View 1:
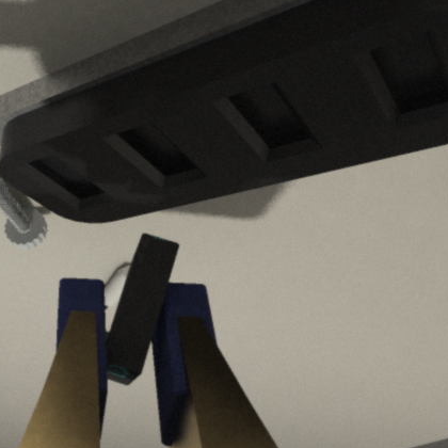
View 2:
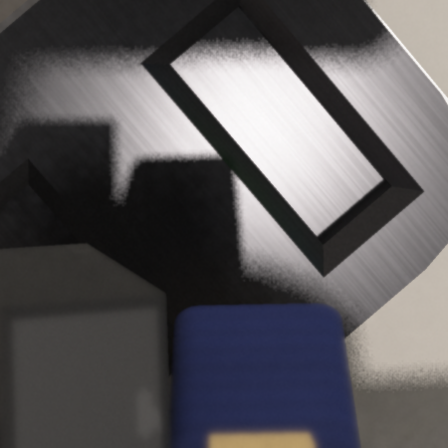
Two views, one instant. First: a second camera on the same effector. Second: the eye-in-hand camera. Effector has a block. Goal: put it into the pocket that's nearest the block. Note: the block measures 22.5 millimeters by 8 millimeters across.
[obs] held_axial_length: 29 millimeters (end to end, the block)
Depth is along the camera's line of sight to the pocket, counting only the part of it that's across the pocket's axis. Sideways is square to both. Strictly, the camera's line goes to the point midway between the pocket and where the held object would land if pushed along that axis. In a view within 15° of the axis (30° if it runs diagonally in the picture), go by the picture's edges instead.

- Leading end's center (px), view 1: [154, 252]
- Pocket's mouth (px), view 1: [157, 158]
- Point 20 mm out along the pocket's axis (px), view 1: [153, 235]
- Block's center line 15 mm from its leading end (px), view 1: [134, 314]
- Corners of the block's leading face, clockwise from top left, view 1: [145, 232], [177, 242], [161, 269], [133, 260]
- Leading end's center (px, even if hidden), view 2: [35, 401]
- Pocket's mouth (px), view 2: [70, 309]
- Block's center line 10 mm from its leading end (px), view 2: [50, 437]
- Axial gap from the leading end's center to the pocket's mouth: 24.3 mm
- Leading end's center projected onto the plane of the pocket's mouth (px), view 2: [67, 312]
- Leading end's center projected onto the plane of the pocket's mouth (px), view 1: [158, 157]
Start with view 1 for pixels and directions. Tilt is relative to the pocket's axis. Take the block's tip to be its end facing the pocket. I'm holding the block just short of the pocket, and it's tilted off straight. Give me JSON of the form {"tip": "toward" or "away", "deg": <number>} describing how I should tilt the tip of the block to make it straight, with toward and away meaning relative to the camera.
{"tip": "away", "deg": 4.2}
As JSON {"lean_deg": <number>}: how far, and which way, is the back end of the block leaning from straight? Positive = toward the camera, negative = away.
{"lean_deg": -4.2}
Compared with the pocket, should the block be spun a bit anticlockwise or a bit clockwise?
anticlockwise
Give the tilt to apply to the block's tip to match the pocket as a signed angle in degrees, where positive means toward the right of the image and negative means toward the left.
-13.4°
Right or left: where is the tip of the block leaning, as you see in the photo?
right
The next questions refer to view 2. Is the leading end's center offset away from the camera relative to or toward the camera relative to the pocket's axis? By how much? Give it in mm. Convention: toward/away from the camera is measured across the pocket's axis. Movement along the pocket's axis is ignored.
Away, 0.3 mm
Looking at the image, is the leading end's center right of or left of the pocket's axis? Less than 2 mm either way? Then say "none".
none
